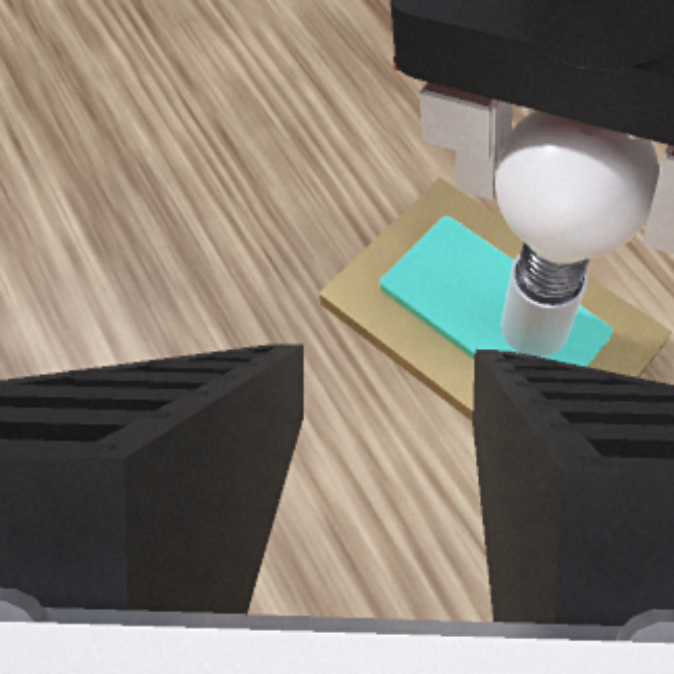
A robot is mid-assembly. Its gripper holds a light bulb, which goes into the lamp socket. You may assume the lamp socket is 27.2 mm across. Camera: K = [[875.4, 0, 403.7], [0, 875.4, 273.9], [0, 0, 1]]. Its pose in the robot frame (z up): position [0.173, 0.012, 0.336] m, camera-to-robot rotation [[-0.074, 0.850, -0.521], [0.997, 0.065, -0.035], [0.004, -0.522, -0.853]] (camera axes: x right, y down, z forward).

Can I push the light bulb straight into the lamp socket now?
Yes. It's lined up and straight, so guide it straight in.
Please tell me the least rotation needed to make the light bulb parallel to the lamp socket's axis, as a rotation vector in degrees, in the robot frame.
[0, 0, 0]
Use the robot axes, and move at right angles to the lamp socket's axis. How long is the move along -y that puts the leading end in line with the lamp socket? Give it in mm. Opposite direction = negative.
0.2
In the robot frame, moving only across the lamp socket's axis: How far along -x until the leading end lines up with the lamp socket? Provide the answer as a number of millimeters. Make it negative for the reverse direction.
-0.4
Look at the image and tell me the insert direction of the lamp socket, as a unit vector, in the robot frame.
[0.00, 0.00, -1.00]
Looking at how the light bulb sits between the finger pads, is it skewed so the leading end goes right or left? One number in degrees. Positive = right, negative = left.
-5
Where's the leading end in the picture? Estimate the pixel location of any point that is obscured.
[550, 270]
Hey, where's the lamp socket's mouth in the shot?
[549, 275]
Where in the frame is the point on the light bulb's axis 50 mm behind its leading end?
[571, 193]
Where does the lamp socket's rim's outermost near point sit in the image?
[541, 303]
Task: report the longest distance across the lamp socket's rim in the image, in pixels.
70 px
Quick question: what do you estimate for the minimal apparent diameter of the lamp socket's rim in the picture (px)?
58 px
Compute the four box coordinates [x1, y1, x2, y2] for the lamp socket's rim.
[514, 246, 584, 305]
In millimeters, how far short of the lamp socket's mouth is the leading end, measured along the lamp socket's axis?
2.5 mm
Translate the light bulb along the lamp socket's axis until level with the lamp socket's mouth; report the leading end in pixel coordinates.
[549, 274]
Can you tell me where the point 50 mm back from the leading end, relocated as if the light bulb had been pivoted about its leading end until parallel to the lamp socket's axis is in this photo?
[572, 193]
